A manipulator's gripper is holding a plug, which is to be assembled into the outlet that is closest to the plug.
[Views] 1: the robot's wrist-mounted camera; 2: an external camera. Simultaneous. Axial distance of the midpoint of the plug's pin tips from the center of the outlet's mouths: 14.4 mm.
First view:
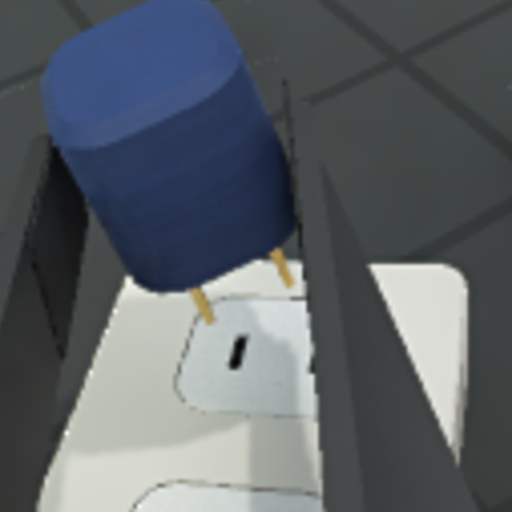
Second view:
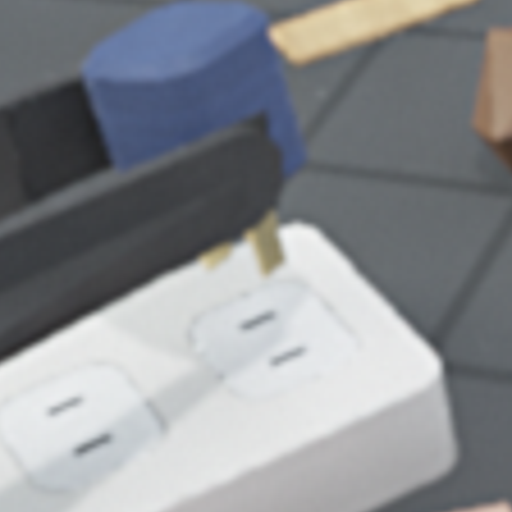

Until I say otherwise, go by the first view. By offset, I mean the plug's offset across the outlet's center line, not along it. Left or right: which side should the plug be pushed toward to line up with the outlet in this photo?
right

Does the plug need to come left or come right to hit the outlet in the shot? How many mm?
Right, 3 mm

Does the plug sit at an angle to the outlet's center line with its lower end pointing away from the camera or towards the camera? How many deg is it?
4 deg towards

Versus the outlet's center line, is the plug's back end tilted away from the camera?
Yes

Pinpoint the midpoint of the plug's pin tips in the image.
(246, 294)

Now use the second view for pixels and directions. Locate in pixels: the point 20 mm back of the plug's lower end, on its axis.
(214, 165)

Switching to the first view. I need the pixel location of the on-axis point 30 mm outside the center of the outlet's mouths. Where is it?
(250, 217)

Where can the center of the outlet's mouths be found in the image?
(277, 354)

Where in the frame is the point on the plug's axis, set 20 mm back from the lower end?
(198, 197)

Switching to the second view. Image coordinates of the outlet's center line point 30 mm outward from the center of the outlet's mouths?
(237, 201)

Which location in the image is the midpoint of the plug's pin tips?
(247, 267)

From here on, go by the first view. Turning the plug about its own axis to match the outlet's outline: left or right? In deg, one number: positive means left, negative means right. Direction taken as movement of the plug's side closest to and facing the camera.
28

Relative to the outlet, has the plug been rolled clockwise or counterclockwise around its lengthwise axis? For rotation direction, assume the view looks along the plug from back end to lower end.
Counterclockwise

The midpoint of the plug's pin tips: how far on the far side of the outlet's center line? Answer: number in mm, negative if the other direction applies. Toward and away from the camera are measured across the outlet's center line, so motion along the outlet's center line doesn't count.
1

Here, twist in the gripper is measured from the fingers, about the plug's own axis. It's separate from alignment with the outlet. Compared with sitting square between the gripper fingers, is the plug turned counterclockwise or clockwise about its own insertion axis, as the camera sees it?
Counterclockwise

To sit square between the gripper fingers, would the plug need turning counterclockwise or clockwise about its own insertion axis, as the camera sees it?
Clockwise

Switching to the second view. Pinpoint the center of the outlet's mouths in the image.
(272, 338)

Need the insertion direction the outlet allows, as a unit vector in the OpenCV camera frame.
[0.09, 0.77, 0.64]

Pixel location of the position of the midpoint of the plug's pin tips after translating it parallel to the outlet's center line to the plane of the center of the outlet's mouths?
(264, 331)

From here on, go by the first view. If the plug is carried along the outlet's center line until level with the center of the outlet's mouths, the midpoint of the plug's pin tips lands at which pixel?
(259, 355)
